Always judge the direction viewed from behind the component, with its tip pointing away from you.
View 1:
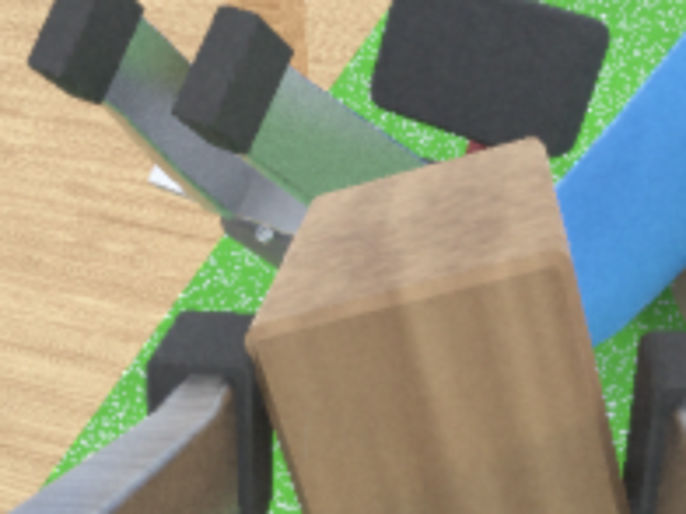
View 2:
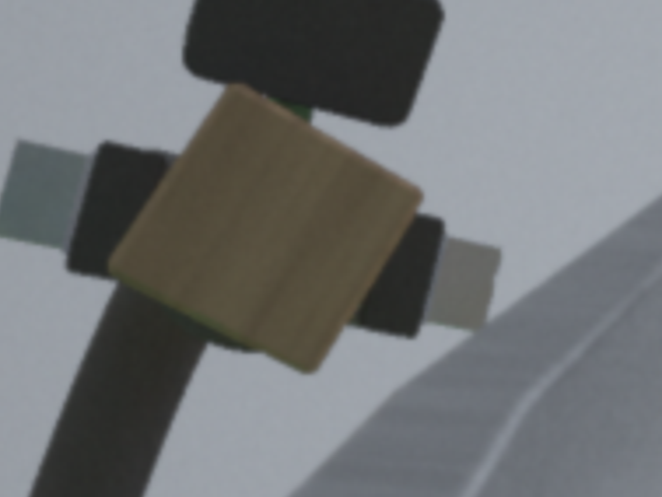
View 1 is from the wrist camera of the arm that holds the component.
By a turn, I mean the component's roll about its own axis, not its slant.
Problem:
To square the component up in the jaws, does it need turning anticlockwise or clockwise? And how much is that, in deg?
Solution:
Clockwise, 17°
